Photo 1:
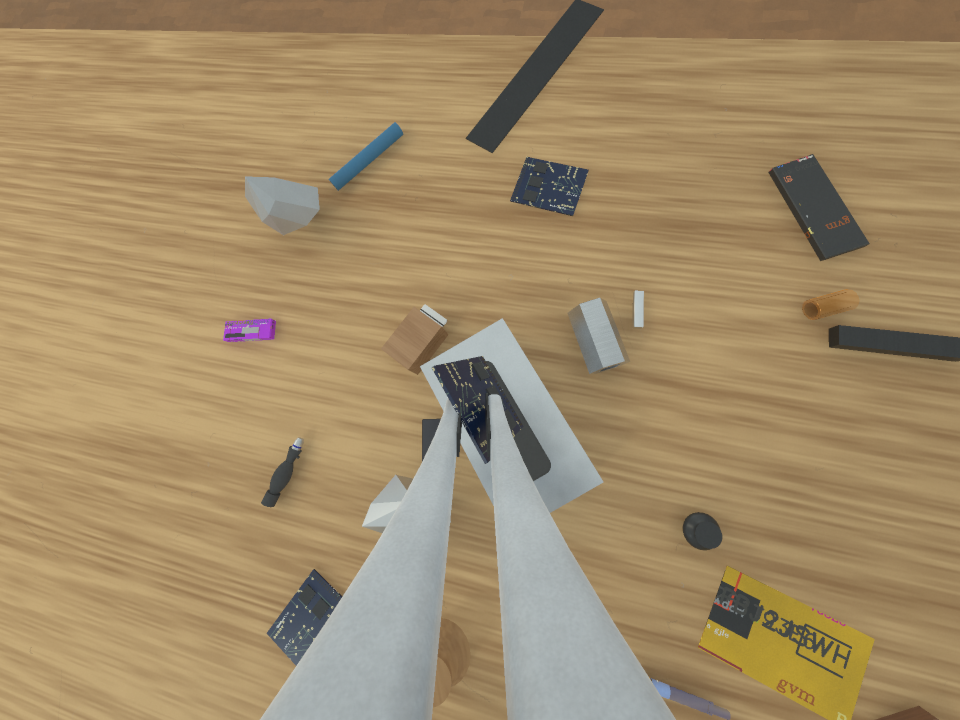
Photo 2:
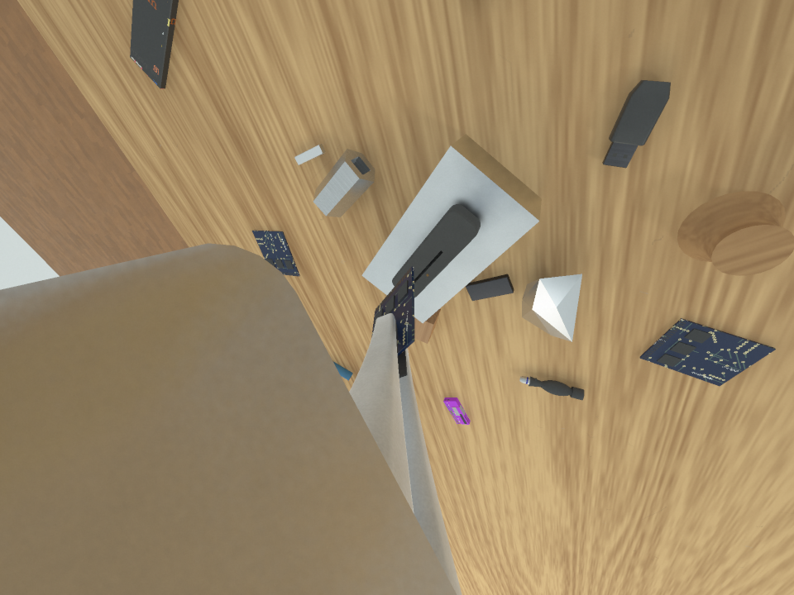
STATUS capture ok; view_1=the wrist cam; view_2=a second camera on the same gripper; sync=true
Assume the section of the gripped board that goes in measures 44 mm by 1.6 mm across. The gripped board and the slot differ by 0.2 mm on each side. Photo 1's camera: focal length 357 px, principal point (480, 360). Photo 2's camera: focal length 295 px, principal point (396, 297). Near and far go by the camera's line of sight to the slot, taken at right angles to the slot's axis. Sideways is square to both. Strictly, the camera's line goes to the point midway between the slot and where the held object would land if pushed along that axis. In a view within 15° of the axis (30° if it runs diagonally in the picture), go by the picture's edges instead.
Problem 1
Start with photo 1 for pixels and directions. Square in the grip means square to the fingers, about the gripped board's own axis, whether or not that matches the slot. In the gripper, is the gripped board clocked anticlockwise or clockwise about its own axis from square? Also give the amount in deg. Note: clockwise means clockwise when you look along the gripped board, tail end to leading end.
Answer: 33° anticlockwise

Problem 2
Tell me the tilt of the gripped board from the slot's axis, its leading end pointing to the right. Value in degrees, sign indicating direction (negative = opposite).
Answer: 14

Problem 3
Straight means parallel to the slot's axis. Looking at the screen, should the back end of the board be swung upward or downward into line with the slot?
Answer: upward

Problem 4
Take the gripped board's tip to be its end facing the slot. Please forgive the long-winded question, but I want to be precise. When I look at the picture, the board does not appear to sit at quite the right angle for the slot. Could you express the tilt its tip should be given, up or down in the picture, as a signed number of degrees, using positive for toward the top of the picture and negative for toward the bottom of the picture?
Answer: -16°

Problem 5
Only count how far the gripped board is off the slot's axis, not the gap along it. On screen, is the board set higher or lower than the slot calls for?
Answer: higher

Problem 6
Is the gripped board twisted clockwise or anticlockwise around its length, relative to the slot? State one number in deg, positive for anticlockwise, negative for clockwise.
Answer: -1
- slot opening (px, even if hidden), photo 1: (493, 407)
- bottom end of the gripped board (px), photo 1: (501, 391)
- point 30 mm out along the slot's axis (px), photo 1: (488, 403)
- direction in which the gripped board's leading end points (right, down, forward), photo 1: [0.37, -0.08, 0.93]
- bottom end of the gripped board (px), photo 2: (393, 289)
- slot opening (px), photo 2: (423, 271)
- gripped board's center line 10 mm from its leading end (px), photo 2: (392, 300)
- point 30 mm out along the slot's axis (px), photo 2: (408, 295)
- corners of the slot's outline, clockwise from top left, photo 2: (440, 250), (443, 252), (408, 289), (406, 288)
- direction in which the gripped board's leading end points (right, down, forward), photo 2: [0.04, -0.69, 0.73]
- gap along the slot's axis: 33 mm
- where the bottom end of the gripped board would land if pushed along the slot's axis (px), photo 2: (411, 264)
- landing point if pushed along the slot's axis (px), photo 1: (505, 397)
